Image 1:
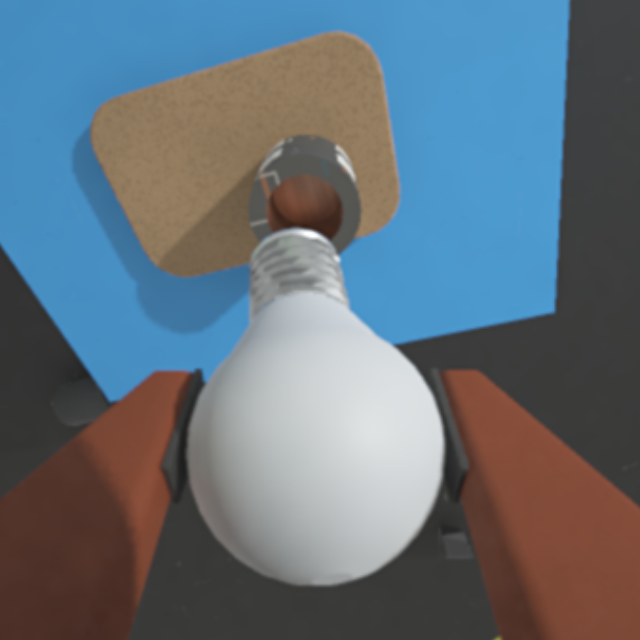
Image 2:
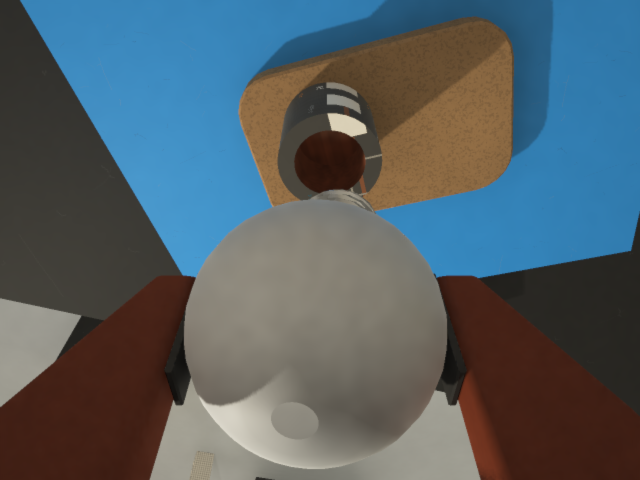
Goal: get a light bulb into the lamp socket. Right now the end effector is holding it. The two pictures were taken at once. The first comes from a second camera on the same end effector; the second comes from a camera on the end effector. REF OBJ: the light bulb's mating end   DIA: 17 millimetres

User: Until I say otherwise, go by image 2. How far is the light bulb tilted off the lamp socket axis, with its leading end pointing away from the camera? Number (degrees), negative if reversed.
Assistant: 15
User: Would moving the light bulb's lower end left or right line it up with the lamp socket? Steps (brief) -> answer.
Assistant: Leading end at (338, 226), lamp socket at (329, 164)
Gap along the axis ≈ 27.5 mm
Pushed straight in, it lands at (334, 164)
Its miss has a component of 5.0 px right
Scale that way ≈ 3.89 px/mm
Offset = 5.0 / 3.89 = 1.3 mm
Final answer: Left
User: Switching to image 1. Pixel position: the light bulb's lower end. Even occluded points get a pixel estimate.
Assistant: (293, 263)
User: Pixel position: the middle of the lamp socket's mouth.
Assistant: (304, 214)
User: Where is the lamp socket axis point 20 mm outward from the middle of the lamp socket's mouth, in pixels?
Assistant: (302, 248)
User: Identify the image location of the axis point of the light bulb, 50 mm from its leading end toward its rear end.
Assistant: (328, 546)
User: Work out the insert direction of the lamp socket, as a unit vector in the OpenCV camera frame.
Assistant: [0.00, -0.56, 0.83]
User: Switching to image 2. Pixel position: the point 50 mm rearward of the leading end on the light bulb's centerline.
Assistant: (300, 396)
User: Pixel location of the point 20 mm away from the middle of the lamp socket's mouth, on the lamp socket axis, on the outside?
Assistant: (331, 206)
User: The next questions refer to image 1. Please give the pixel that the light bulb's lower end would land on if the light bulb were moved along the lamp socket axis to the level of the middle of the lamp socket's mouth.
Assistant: (299, 213)
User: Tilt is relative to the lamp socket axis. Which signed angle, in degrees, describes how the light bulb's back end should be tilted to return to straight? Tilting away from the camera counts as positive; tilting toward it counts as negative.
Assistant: -14°
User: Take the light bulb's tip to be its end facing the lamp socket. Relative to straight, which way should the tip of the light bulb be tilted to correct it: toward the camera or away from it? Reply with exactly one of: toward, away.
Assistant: away
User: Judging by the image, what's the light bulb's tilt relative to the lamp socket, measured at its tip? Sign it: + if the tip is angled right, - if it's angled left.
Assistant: -8°
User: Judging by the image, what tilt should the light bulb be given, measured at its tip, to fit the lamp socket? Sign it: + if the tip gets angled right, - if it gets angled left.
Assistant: 8°
